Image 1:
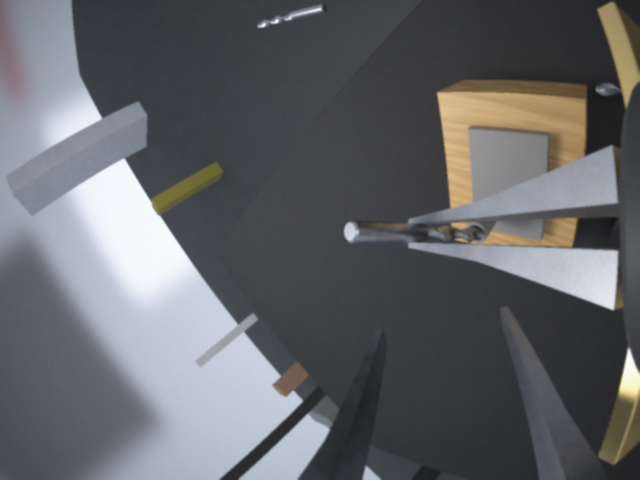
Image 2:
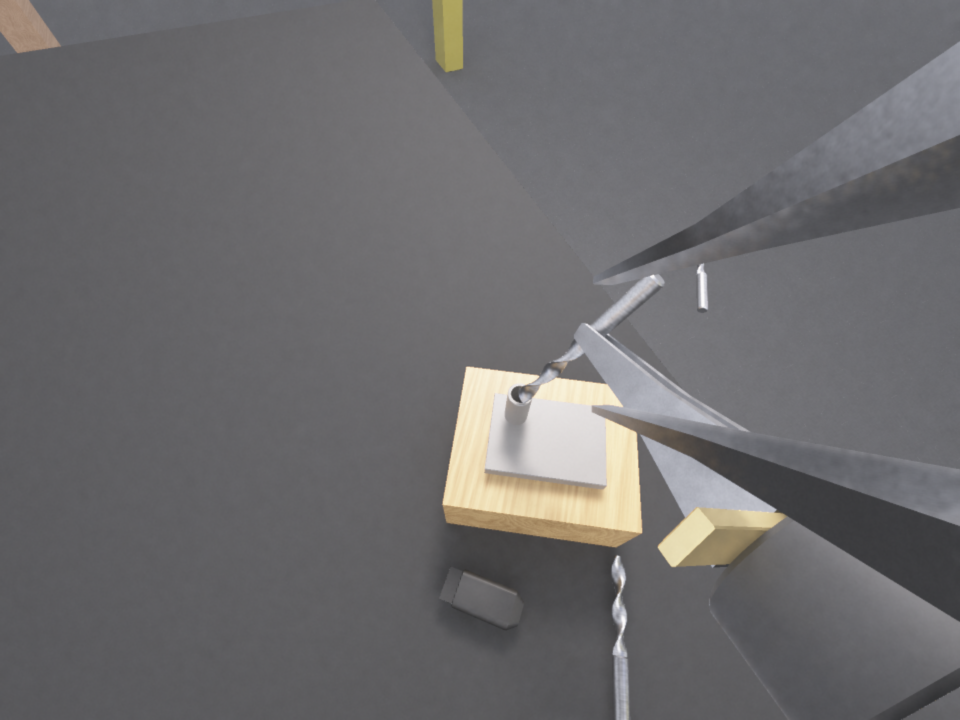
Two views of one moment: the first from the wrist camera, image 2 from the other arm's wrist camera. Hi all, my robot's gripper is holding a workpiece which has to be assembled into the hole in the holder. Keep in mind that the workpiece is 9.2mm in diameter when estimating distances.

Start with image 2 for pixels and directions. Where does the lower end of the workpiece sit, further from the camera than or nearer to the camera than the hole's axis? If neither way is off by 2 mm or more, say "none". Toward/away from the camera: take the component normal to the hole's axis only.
nearer
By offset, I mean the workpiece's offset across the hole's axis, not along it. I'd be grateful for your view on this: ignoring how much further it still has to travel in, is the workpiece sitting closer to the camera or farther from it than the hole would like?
closer
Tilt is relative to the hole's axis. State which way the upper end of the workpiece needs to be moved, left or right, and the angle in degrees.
Left, 28 degrees
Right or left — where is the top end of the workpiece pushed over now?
It is pushed over to the right.
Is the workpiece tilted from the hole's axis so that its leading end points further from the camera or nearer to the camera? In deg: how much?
19 degrees nearer
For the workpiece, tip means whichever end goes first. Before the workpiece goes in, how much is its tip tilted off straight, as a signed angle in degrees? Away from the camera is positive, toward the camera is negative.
-19°
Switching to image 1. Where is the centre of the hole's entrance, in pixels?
(476, 233)
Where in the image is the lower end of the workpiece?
(479, 235)
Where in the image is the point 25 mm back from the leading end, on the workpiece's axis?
(456, 234)
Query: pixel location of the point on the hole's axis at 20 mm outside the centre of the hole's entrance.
(464, 250)
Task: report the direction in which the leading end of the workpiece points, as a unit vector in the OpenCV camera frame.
[0.84, 0.00, 0.54]
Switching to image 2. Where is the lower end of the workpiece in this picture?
(521, 396)
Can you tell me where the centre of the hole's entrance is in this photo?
(520, 394)
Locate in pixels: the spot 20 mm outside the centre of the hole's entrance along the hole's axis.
(523, 377)
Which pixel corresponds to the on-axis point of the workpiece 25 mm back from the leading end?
(549, 372)
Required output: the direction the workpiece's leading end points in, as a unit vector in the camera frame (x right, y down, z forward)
[-0.54, 0.57, 0.62]
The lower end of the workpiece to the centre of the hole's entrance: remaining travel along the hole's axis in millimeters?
3.3 mm
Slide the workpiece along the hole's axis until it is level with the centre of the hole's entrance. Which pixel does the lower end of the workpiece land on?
(521, 399)
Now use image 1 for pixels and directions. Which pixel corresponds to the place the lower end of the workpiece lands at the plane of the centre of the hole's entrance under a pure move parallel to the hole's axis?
(480, 232)
